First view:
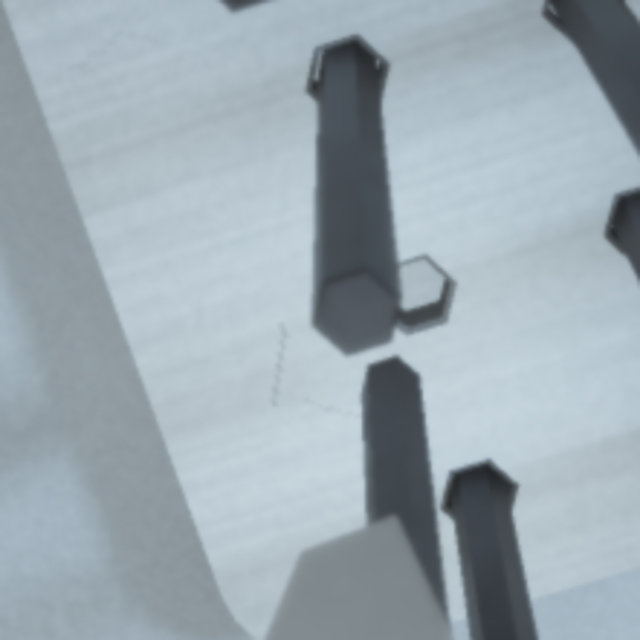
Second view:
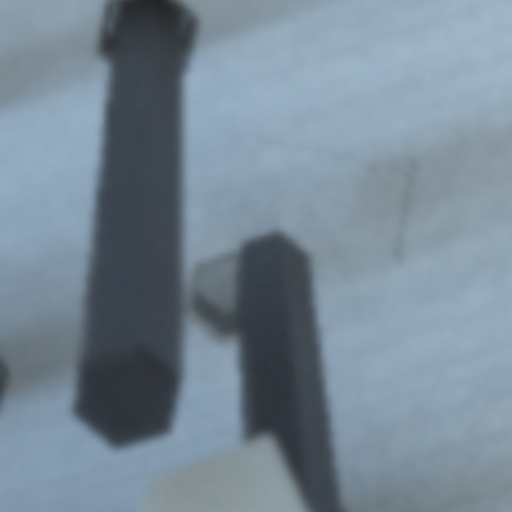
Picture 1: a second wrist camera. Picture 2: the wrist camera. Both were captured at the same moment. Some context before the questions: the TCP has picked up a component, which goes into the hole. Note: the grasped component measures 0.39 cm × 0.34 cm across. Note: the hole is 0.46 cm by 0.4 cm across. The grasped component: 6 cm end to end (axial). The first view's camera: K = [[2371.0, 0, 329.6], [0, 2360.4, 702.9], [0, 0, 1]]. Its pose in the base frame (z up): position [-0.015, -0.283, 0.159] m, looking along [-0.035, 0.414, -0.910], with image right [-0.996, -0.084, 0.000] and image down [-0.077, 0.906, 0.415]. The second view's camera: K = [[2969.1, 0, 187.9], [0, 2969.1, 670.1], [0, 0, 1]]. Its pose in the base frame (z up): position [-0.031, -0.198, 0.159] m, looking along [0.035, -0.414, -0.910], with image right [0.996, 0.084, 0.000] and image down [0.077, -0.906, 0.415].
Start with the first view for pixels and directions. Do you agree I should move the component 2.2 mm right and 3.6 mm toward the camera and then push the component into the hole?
Yes. It's already straight, so go ahead.
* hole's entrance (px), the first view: [416, 295]
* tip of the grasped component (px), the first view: [390, 383]
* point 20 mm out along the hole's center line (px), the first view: [427, 385]
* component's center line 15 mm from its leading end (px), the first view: [396, 460]
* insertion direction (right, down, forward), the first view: [0.00, -0.42, 0.91]
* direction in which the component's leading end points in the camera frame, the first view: [0.00, -0.42, 0.91]
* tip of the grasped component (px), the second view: [271, 265]
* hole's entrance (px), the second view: [233, 298]
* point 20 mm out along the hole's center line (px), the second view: [239, 428]
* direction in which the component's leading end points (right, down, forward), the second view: [0.00, -0.42, 0.91]
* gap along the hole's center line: 6.8 mm
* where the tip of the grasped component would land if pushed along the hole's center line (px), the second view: [268, 227]
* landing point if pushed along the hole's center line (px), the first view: [388, 353]
